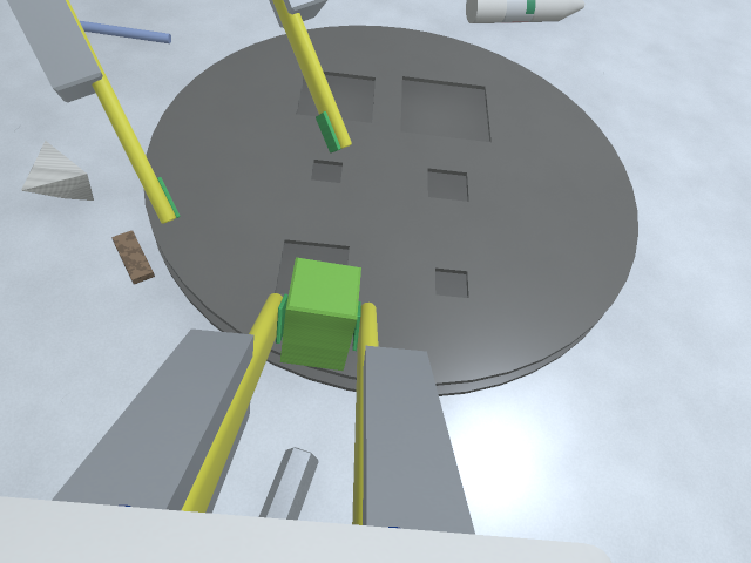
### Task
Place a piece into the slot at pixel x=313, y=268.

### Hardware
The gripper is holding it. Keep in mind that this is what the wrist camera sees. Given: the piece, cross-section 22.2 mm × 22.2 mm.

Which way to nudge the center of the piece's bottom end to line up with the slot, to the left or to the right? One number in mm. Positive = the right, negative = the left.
-1.7
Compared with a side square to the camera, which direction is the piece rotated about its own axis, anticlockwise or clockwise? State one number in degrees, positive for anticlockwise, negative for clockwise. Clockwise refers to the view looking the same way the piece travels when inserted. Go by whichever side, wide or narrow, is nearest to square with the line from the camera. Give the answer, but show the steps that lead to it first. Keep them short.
Across its bottom, its midline runs from x=286, y=338 to x=343, y=346
Square to the camera, that would run from x=287, y=337 to x=343, y=346
So it's rolled about 2° anticlockwise
So: 2
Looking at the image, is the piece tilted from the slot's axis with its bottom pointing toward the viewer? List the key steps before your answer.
If it were straight, the piece would be seen about 29° from end-on
It's seen about 35° from end-on
Its tail end leans 35 - 29 = 6° away from the viewer, so its bottom points toward the viewer
So: Yes
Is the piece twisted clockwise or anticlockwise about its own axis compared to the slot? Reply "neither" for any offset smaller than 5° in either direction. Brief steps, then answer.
Across its bottom, its midline runs from x=286, y=338 to x=343, y=346
Matched to the slot, that would run from x=286, y=338 to x=343, y=345
So it's rolled about 1° clockwise
So: neither
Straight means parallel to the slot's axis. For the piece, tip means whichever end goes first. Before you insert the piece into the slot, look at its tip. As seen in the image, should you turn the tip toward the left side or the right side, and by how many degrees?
The right side, 5 degrees
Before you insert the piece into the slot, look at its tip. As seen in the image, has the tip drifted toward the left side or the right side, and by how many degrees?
The left side, 5 degrees
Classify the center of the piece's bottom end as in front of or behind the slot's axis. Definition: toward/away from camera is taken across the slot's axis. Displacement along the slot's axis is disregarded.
In front
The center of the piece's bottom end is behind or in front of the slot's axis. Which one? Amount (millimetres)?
35.4 mm in front
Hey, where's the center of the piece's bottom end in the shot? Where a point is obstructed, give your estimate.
x=315, y=342
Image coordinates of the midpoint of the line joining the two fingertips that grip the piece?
x=321, y=314
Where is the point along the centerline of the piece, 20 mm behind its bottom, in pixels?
x=321, y=308
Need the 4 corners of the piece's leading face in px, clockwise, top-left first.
x=290, y=315, x=345, y=323, x=340, y=370, x=282, y=361
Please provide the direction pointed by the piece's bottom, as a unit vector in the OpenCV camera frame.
[-0.18, 0.65, 0.74]
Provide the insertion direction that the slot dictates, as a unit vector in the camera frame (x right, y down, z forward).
[-0.11, 0.58, 0.81]
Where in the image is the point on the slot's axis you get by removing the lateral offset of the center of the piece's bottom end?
x=313, y=264
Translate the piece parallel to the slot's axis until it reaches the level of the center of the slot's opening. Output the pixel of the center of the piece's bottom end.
x=315, y=346
